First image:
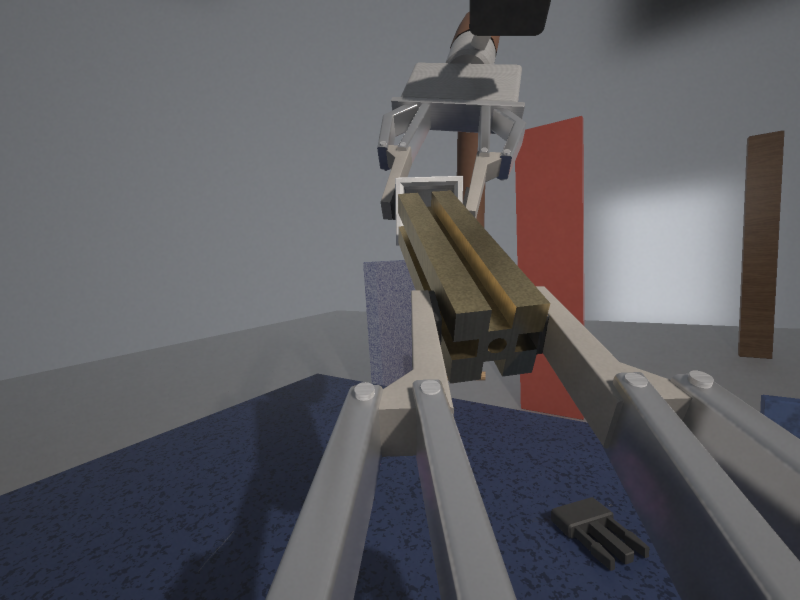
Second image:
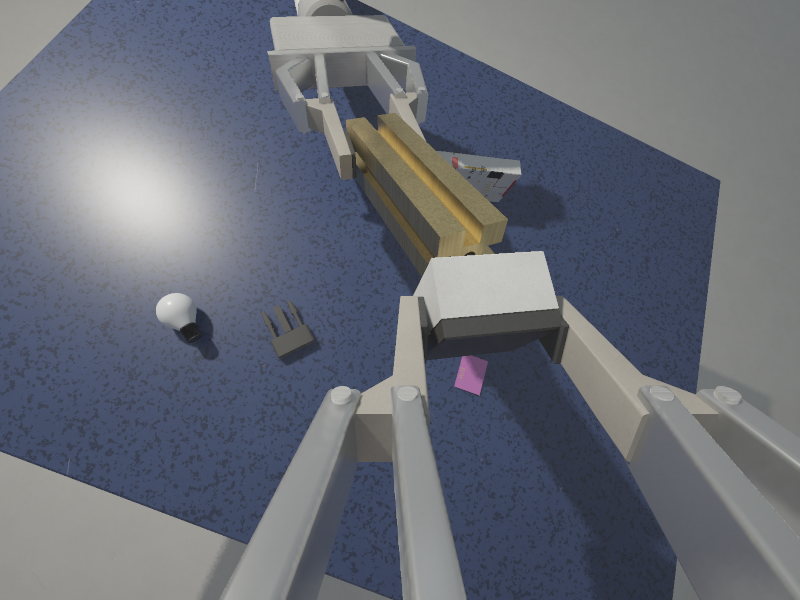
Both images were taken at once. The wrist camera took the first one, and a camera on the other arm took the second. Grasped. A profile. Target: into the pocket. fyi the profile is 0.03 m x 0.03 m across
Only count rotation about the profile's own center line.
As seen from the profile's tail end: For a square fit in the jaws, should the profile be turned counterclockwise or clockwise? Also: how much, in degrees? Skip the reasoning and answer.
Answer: counterclockwise, 1°
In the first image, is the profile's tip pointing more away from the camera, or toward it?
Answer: away
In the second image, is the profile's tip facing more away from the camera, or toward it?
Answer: toward
